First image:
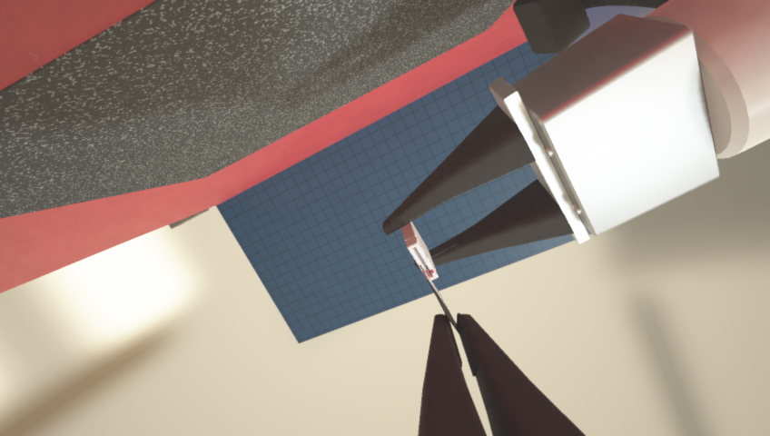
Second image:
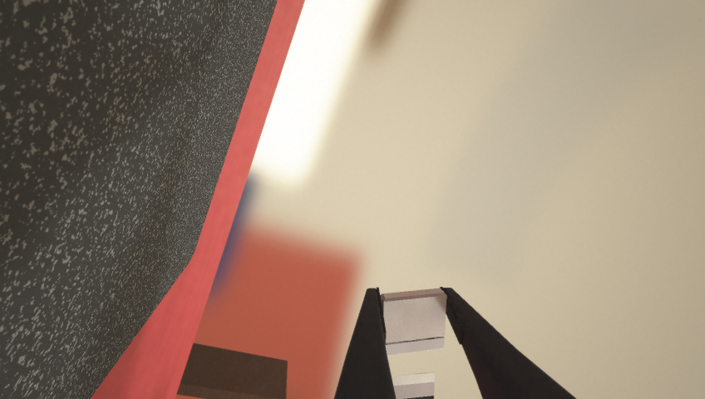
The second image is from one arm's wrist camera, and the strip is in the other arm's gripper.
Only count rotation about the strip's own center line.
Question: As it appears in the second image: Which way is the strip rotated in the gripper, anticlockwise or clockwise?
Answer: Clockwise
